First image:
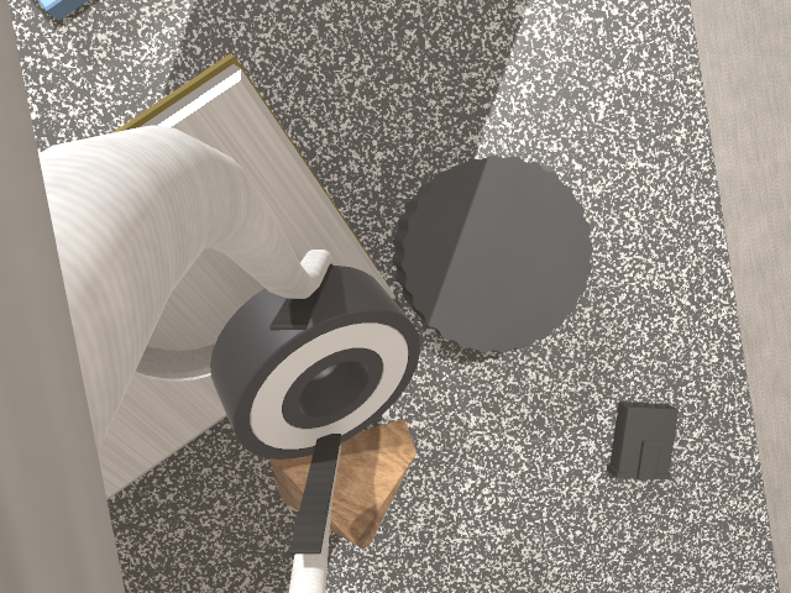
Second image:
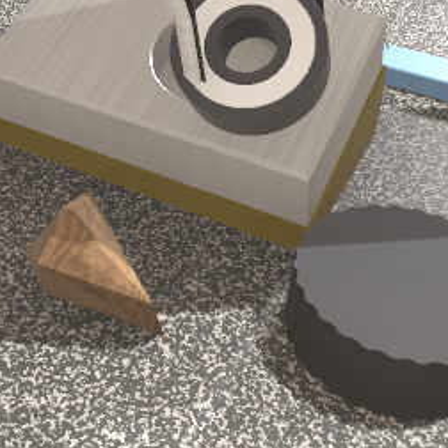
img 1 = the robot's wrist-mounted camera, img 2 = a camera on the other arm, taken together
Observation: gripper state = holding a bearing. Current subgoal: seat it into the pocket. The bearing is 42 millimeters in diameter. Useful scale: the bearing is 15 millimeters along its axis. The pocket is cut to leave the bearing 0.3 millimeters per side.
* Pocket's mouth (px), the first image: [180, 302]
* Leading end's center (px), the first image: [306, 343]
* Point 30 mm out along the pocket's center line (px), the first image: [177, 370]
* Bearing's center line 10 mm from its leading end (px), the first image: [325, 374]
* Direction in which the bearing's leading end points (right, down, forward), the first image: [-0.51, -0.59, 0.62]
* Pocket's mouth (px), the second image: [218, 52]
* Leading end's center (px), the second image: [254, 63]
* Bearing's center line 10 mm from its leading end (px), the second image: [249, 50]
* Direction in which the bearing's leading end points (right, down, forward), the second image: [0.23, 0.29, 0.93]
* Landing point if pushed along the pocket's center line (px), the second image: [256, 109]
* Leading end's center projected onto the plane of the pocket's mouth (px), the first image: [291, 303]
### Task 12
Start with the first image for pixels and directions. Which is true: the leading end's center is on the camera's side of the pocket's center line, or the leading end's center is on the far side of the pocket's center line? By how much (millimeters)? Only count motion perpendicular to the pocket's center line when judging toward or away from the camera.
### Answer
Far side, 5.2 mm
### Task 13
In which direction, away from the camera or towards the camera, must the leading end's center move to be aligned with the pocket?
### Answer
Towards
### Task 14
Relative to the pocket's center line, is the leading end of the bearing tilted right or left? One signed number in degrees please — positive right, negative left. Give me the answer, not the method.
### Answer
-12
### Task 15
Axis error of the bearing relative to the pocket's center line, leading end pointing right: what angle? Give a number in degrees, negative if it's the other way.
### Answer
-12
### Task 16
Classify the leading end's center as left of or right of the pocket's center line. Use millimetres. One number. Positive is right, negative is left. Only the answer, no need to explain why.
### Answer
25.8
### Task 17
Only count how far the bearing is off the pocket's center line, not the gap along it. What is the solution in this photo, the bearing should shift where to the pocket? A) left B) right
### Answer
A
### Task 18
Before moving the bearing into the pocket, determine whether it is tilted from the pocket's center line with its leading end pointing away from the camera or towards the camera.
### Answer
Towards
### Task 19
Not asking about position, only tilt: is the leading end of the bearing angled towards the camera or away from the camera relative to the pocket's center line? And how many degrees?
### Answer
Towards, 17°
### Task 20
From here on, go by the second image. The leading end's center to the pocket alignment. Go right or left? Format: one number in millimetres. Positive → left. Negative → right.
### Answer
10.1
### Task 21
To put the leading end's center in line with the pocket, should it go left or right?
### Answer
Left
